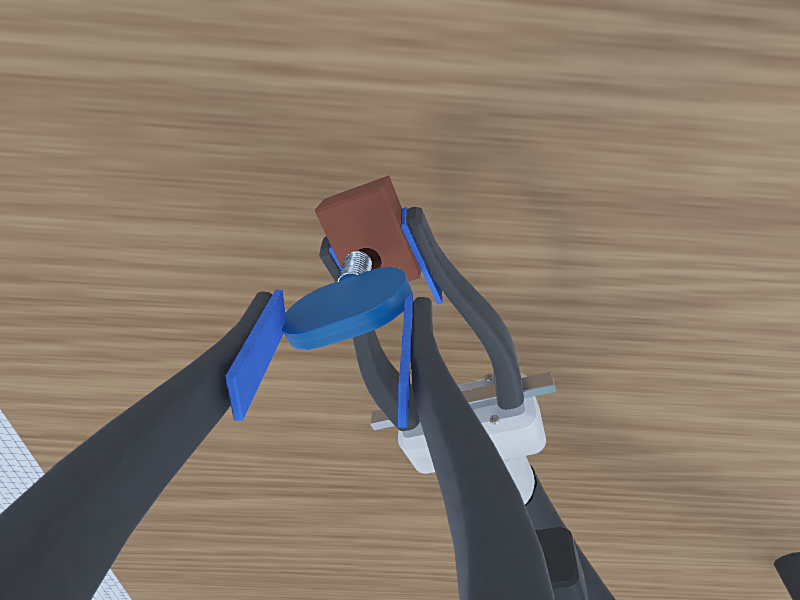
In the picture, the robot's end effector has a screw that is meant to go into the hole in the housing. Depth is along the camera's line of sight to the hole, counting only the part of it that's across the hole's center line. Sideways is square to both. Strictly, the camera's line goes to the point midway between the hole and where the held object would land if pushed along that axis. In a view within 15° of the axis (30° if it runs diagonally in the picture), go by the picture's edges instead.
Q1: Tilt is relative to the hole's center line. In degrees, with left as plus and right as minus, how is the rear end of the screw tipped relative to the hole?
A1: -4°

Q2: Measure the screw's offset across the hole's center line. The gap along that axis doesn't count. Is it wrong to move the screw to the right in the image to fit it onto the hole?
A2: No

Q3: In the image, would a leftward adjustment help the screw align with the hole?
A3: No

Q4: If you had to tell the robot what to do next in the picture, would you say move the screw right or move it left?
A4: I'd say move it right.

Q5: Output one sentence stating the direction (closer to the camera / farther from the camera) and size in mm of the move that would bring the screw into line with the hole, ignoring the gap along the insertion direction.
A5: Move it 4 mm farther from the camera.

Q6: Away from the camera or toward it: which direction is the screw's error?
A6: Toward the camera.

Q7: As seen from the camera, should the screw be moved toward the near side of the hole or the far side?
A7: far
